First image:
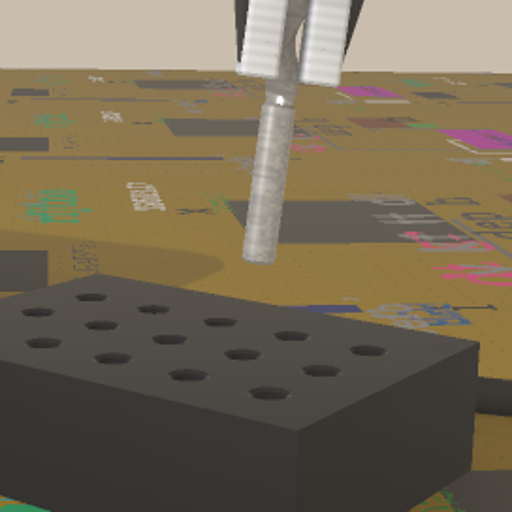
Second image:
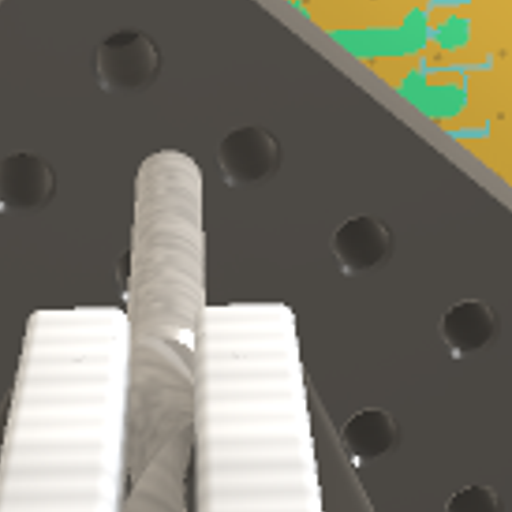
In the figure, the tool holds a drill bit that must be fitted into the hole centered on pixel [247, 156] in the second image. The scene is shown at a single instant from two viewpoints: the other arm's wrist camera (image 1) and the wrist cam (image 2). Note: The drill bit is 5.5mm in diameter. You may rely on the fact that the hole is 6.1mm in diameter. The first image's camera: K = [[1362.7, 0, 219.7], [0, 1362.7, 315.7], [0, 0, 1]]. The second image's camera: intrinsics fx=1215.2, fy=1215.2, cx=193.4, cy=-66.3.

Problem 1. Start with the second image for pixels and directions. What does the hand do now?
Swing the drill bit's rear end 8° to the right, pivoting on its leading end. Move the drill bit 7.7 mm to the right and 10.9 mm further from the camera. Then push it straight in.
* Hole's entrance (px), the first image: (188, 375)
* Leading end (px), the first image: (257, 262)
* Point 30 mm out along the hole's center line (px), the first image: (190, 205)
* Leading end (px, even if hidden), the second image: (169, 177)
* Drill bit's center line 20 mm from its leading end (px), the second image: (166, 310)
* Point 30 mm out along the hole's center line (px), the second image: (309, 300)
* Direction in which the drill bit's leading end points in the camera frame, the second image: [-0.01, -0.28, 0.96]
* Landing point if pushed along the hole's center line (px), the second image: (146, 90)
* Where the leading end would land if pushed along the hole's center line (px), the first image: (254, 387)
